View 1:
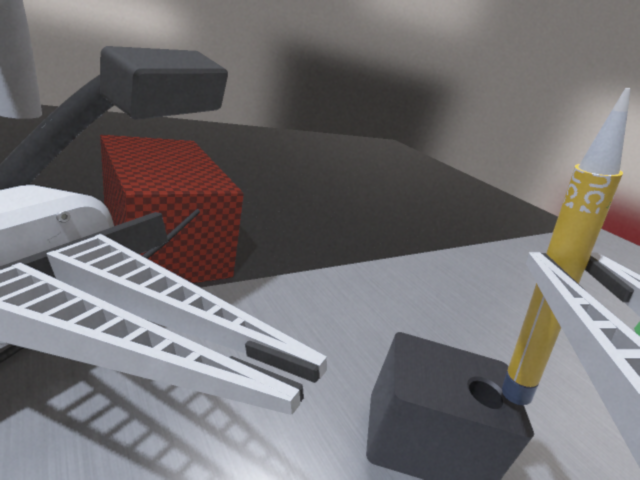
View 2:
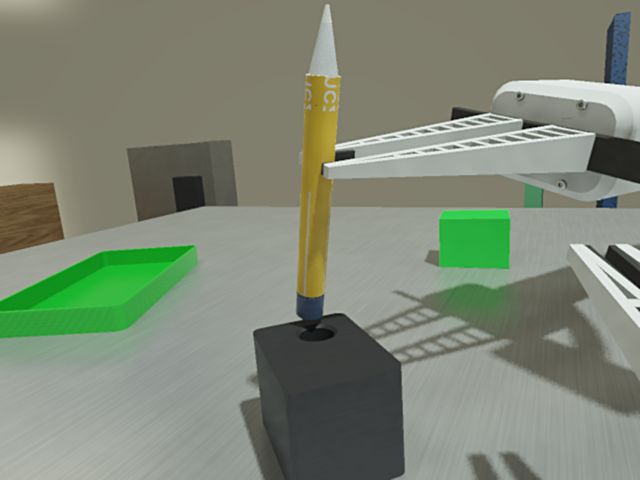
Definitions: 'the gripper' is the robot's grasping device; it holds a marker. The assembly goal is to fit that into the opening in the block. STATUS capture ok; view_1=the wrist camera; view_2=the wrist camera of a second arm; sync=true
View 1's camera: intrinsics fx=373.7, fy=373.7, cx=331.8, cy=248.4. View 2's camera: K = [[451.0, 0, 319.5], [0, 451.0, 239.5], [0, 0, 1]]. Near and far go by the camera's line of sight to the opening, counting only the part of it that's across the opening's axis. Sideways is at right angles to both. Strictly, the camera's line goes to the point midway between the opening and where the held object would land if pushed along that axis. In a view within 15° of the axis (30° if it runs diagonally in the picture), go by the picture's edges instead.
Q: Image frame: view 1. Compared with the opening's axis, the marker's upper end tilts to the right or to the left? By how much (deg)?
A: left, 9°
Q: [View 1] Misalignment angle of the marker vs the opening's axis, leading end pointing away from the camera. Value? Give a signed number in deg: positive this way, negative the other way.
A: +10
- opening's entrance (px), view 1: [487, 392]
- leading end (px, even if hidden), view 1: [516, 394]
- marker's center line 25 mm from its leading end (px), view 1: [532, 351]
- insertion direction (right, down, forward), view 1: [-0.23, 0.86, 0.46]
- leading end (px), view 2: [309, 314]
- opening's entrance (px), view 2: [316, 332]
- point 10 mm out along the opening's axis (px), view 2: [314, 309]
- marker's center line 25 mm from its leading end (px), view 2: [312, 262]
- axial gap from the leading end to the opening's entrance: 4.0 mm
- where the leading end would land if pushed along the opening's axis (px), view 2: [310, 322]
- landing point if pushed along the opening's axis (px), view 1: [512, 400]
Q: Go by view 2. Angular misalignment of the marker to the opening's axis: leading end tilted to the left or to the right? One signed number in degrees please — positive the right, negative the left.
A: -7
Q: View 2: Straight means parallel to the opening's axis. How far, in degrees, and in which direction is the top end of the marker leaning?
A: 7° to the right
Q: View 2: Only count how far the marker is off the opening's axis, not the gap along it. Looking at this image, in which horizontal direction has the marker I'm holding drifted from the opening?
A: To the left.
